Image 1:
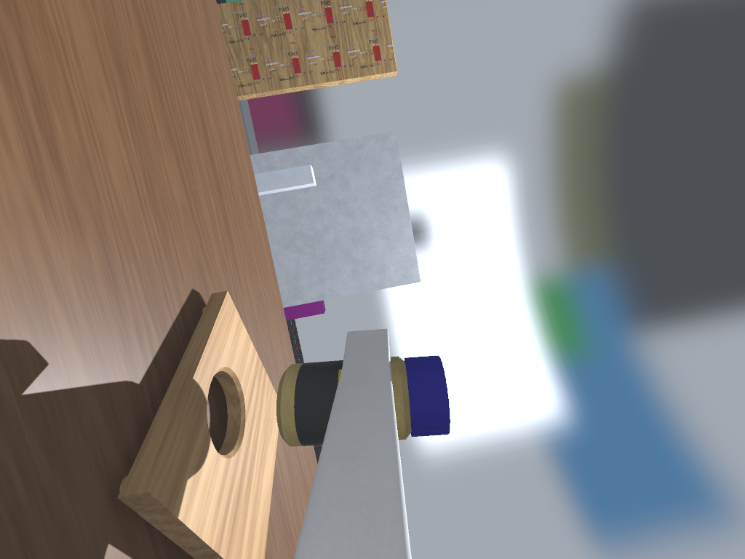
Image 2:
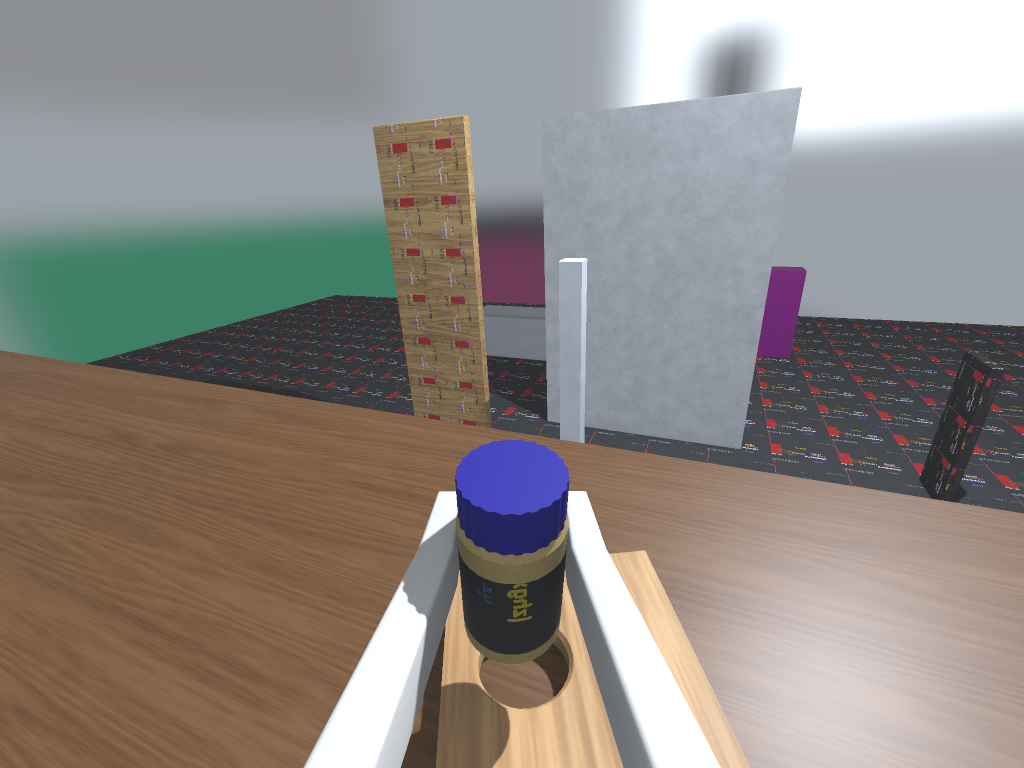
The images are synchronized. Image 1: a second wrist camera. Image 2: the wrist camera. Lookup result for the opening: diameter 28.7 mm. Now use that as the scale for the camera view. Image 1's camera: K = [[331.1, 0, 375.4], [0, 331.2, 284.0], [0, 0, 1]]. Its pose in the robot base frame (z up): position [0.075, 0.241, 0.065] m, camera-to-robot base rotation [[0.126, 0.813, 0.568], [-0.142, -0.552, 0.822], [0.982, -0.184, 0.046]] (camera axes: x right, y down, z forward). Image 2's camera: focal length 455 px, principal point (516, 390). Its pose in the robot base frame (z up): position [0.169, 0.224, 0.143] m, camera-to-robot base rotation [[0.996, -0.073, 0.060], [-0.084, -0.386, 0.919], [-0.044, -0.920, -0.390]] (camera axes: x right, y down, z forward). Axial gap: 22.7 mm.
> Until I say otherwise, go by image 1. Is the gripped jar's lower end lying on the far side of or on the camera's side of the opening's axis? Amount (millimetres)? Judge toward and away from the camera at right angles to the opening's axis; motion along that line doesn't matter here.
5 mm to the camera's side

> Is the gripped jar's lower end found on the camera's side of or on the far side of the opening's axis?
camera's side

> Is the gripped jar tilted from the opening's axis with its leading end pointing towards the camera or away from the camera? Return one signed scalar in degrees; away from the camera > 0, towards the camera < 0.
3

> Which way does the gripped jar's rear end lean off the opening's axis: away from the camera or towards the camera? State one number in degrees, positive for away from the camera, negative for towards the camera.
-3

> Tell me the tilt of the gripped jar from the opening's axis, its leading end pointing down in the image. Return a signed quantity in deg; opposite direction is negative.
-7
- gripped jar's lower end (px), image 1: (287, 404)
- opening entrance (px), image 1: (228, 410)
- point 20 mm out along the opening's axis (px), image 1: (283, 399)
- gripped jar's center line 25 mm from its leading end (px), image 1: (358, 399)
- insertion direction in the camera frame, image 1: [-0.98, 0.18, -0.05]
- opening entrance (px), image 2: (523, 658)
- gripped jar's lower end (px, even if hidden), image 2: (512, 619)
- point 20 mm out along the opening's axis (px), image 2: (520, 612)
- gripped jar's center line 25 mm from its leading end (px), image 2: (512, 560)
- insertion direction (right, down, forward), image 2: [0.04, 0.92, 0.39]
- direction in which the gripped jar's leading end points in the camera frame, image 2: [-0.01, 0.86, 0.50]
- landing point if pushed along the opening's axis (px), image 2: (515, 673)
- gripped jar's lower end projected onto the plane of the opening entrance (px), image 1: (222, 417)
